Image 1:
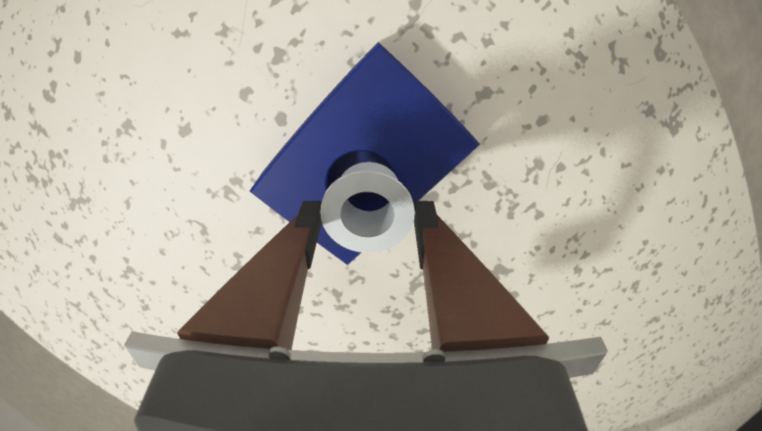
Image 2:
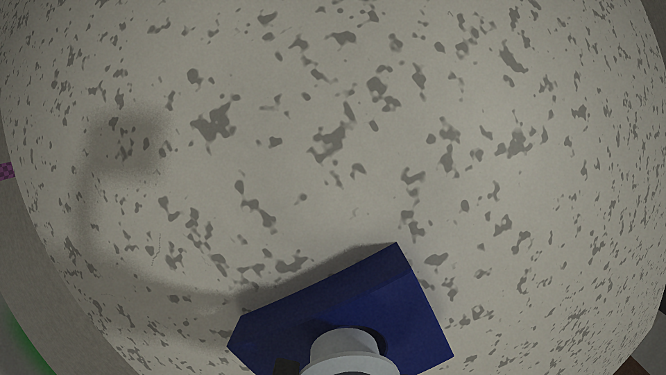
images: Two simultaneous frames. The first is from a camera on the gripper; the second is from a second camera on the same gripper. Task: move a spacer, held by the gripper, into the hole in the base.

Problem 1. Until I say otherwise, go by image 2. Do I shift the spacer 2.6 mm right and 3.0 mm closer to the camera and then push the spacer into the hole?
No. That move goes the wrong way. Tilt the spacer's back end 3° left and 3° farther from the camera, pivoting on its leading end. Shift the spacer 2.6 mm right and 3.0 mm farther from the camera. Then slide it straight in.
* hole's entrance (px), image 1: [360, 184]
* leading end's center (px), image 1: [368, 190]
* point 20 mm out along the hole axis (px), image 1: [359, 205]
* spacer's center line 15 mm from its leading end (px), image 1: [367, 208]
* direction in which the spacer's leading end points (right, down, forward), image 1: [0.00, -0.53, 0.85]
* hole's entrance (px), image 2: [350, 352]
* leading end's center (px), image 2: [344, 352]
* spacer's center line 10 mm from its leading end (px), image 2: [346, 370]
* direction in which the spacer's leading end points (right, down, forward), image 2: [-0.04, -0.17, 0.98]
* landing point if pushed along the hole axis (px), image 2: [343, 347]
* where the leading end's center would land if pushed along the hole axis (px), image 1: [368, 188]
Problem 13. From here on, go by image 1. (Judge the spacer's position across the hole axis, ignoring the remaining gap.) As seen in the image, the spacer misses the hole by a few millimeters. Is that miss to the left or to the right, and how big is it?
To the right, 3.6 mm
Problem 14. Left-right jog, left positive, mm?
3.6 mm
